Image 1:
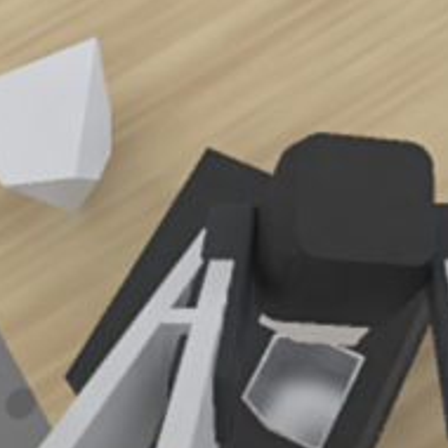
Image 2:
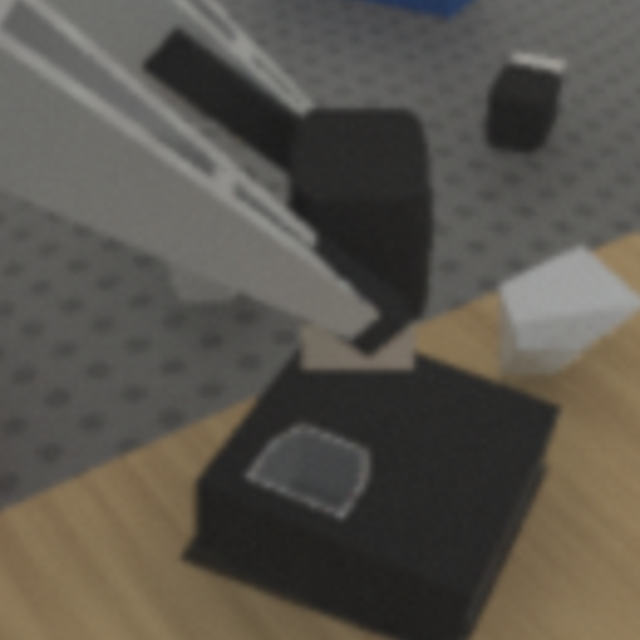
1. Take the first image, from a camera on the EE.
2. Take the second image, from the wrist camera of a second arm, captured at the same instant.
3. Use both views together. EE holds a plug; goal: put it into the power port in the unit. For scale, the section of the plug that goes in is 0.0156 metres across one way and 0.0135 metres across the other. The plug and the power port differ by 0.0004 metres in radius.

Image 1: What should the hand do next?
Swing the plug's tail end 11.7 degrees left and 6.8 degrees away from the camera, pivoting on its tip. Roll it 25.4 degrees clockwise, as seen from its tail end. Move the plug 2.3 mm left and 3.6 mm toward the camera. Then push it straight in.
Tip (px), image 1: [307, 288]
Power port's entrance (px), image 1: [300, 384]
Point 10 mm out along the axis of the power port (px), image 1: [298, 364]
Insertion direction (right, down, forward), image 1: [0.00, 0.54, 0.84]
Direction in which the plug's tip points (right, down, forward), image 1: [-0.21, 0.44, 0.87]
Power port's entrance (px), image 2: [314, 466]
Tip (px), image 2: [357, 331]
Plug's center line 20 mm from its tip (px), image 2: [358, 239]
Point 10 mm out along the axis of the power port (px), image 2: [319, 424]
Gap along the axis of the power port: 31.3 mm
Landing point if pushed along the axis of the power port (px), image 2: [337, 476]
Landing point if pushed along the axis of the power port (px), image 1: [312, 362]
